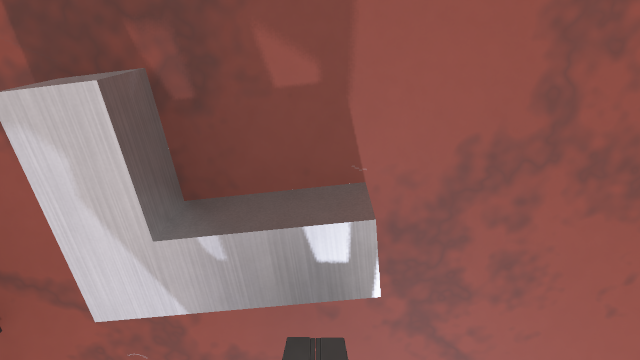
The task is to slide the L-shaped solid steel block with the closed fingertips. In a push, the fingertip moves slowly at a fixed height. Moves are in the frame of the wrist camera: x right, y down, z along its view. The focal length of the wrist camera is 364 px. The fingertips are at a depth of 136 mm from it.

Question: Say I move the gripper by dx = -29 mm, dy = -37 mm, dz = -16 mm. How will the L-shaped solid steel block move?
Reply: It slides along with almost no turn.
